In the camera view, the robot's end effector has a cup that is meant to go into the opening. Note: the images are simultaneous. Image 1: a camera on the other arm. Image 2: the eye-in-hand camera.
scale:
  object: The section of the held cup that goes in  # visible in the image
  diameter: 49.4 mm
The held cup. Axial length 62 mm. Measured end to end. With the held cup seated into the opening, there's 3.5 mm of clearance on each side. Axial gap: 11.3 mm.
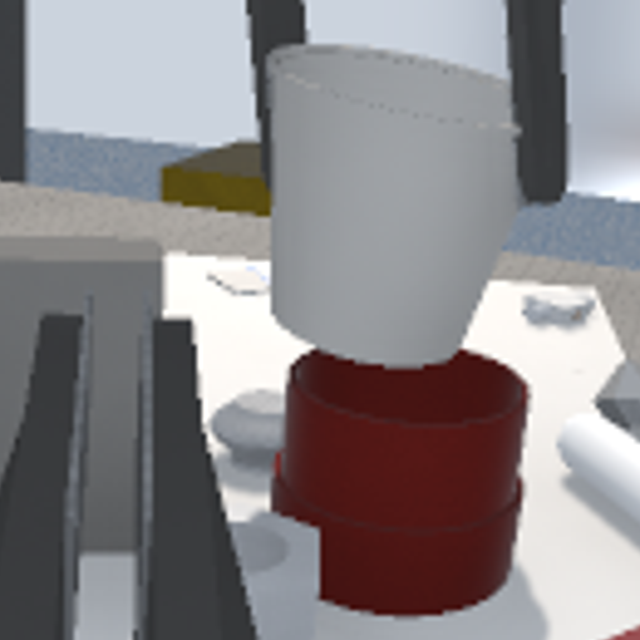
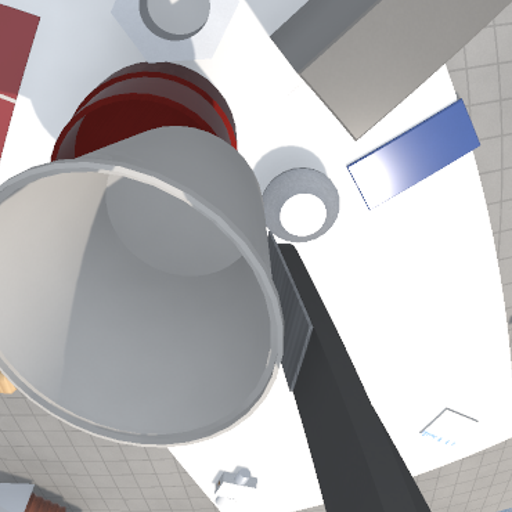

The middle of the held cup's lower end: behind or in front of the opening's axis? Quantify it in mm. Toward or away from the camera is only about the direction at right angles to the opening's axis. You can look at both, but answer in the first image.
behind, 8 mm
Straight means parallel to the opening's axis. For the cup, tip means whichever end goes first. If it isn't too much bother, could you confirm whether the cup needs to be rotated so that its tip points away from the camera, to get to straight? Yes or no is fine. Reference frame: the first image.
No
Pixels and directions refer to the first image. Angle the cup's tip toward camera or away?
toward
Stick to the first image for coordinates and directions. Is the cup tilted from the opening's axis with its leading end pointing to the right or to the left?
left
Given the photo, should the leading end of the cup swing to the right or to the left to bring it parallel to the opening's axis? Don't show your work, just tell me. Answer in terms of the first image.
right
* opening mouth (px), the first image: [409, 378]
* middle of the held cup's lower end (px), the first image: [366, 320]
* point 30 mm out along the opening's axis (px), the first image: [420, 260]
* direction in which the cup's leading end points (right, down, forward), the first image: [-0.11, 0.92, 0.37]
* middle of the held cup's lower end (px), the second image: [180, 206]
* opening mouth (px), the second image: [138, 185]
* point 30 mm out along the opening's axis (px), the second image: [120, 228]
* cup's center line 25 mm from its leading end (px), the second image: [157, 245]
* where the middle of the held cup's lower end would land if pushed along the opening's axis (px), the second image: [183, 191]
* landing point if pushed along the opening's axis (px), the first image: [362, 363]
